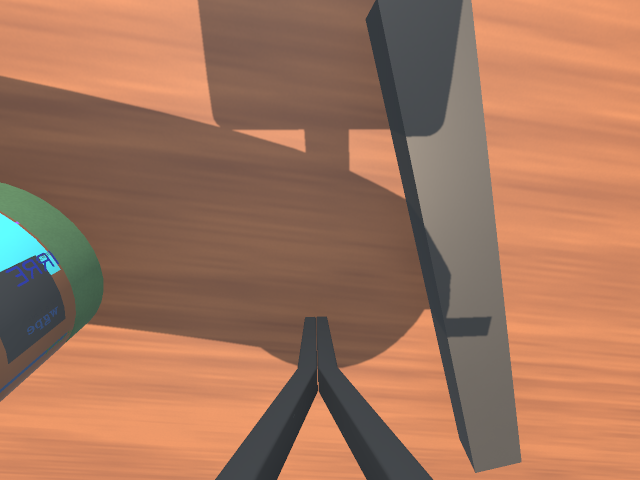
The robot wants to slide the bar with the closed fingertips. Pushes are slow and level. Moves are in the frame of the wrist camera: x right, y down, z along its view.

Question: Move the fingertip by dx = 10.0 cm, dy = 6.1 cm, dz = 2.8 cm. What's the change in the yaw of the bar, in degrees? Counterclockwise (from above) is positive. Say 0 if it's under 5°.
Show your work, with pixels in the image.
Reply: The push goes from [316, 328] to [518, 434].
In the image, it goes mostly right.
The center of mass is at [461, 292].
The push's line passes below the center of mass.
Pushing right, below the center of mass, turns it counterclockwise.
Answer: 14
